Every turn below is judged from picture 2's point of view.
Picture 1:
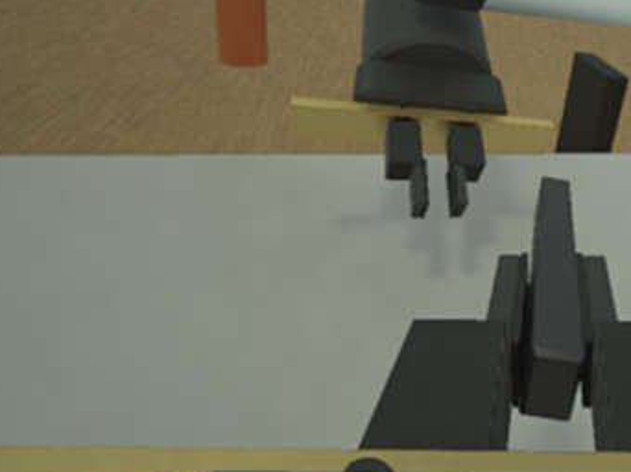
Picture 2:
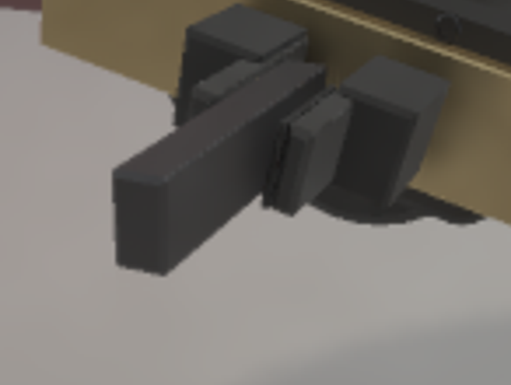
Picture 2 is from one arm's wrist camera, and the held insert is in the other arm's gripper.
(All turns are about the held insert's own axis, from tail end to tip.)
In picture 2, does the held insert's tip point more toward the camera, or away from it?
Toward

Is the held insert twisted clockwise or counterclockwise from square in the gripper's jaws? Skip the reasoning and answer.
Counterclockwise

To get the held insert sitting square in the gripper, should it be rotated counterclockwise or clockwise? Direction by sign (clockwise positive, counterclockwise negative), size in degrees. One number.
10
